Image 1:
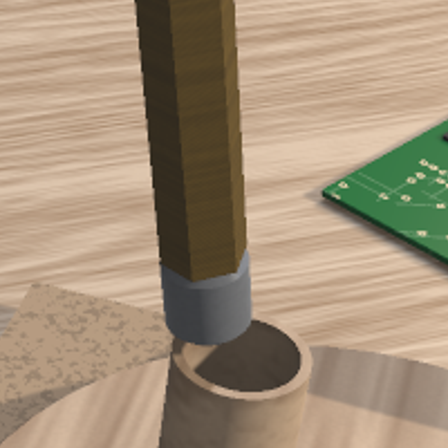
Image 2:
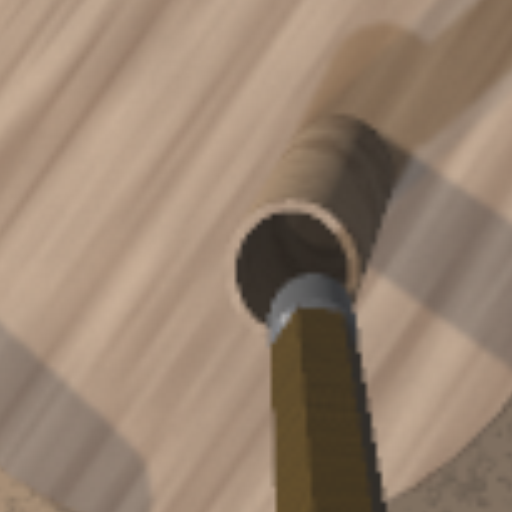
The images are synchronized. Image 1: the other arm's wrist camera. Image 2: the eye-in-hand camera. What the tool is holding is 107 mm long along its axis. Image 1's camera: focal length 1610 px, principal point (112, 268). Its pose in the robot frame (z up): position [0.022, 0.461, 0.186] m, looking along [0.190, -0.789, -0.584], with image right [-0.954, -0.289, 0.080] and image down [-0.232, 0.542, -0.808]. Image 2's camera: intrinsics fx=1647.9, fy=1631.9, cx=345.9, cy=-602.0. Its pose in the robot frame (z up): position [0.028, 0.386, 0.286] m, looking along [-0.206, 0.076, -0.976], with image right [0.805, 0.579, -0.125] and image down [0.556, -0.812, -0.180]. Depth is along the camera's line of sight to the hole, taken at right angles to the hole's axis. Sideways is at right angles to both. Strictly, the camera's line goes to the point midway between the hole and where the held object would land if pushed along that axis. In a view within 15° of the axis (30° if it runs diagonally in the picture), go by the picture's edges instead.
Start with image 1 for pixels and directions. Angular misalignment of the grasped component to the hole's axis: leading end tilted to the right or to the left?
right
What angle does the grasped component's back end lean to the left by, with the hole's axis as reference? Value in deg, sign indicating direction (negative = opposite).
9
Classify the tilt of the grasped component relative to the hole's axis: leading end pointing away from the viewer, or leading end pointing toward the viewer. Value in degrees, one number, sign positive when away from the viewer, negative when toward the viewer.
5
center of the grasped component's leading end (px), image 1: (208, 322)
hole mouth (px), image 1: (241, 353)
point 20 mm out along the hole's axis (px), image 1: (264, 217)
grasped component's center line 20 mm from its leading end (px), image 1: (199, 191)
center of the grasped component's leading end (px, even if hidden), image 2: (312, 317)
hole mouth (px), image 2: (292, 272)
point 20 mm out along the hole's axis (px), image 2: (264, 331)
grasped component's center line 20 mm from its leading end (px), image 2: (318, 382)
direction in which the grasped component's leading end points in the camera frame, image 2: [-0.06, 0.18, 0.98]
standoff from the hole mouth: 1.9 mm
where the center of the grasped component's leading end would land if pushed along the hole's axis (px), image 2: (314, 311)
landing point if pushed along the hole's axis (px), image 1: (207, 334)
